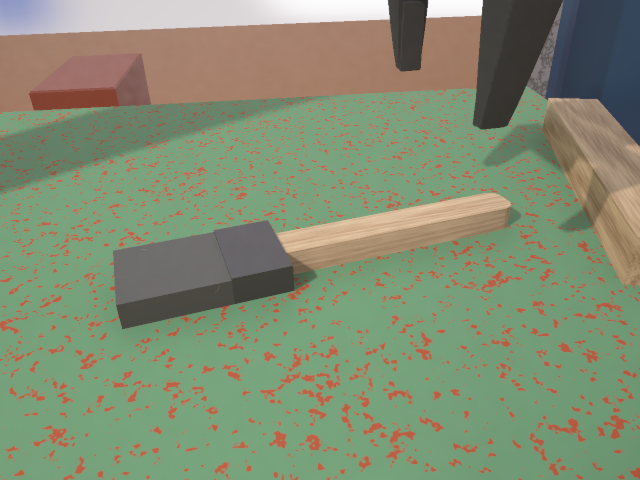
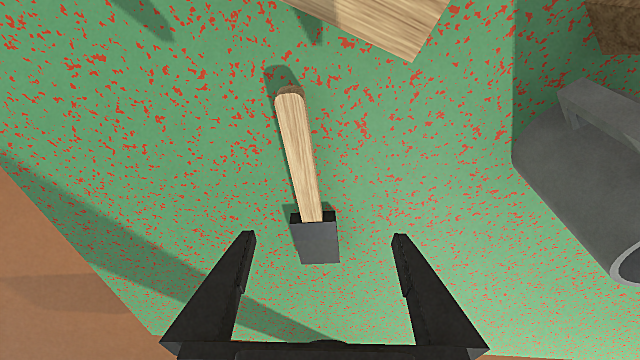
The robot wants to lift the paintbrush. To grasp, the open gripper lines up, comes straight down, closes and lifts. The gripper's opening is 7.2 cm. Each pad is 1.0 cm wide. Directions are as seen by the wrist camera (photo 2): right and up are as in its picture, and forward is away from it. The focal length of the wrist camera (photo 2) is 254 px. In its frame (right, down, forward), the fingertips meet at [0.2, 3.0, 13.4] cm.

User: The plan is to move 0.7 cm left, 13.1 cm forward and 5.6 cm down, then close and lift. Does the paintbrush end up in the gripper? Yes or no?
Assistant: No
